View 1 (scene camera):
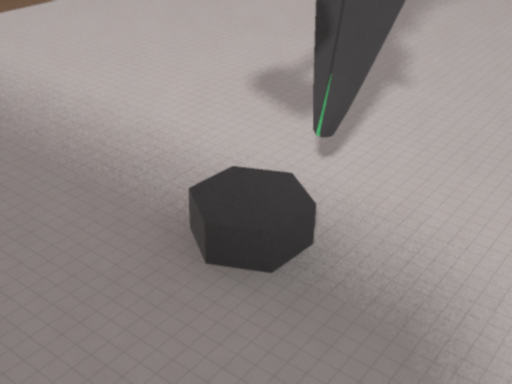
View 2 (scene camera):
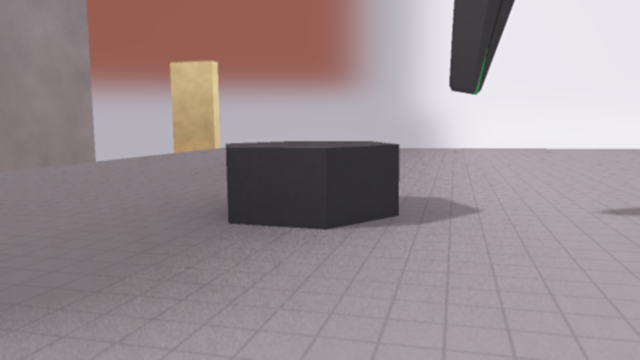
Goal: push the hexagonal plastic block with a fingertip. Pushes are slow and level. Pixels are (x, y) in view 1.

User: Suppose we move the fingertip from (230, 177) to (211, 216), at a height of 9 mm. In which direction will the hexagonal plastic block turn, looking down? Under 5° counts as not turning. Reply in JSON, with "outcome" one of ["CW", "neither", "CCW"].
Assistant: {"outcome": "CCW"}
